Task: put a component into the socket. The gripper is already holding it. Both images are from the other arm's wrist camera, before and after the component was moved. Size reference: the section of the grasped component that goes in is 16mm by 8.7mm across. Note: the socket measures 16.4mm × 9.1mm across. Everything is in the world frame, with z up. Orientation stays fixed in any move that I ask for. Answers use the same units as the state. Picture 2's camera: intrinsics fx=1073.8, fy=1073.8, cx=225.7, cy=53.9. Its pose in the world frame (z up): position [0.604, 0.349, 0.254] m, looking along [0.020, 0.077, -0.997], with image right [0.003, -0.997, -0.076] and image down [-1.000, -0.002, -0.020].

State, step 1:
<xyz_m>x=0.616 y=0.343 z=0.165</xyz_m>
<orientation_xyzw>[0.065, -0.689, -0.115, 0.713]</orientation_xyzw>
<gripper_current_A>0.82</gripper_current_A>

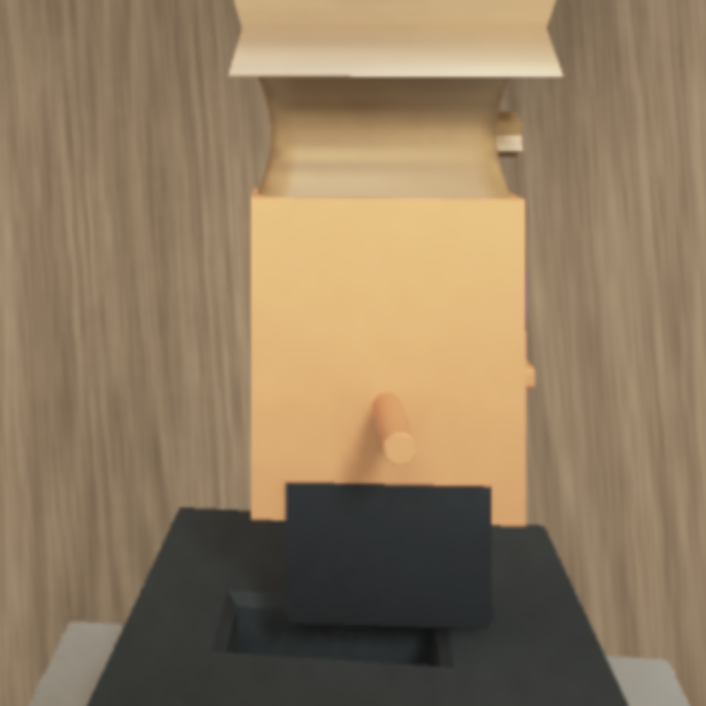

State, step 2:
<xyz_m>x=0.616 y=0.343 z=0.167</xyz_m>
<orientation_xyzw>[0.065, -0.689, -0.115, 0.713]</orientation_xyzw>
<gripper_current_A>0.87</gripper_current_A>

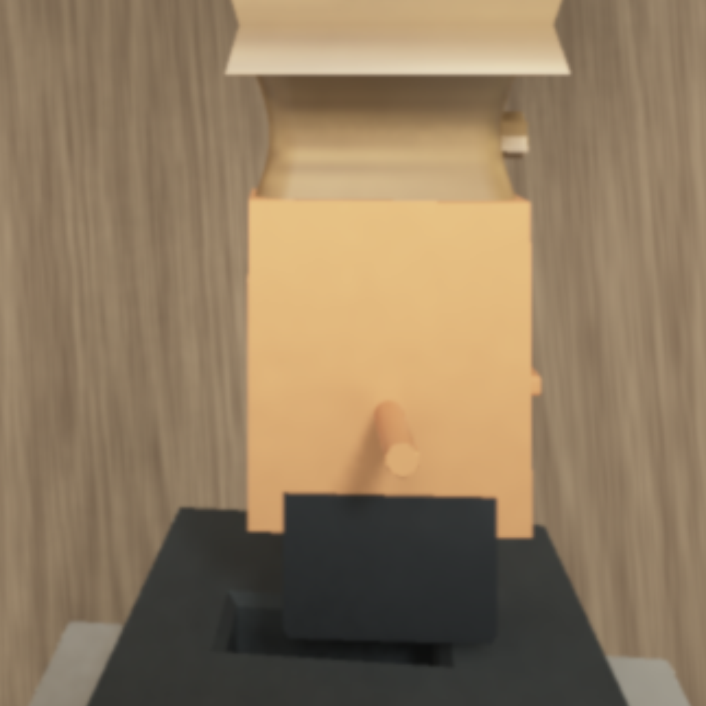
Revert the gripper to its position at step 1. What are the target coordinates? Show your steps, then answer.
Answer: Now at x=0.616 y=0.343 z=0.167
Move by x=0.000 y=0.000 z=-0.002
x: 0.616 + 0.000 = 0.616
y: 0.343 + 0.000 = 0.343
z: 0.167 - 0.002 = 0.165
Answer: x=0.616 y=0.343 z=0.165

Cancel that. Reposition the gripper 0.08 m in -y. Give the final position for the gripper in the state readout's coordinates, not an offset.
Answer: x=0.616 y=0.263 z=0.167

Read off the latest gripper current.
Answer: 0.87 A
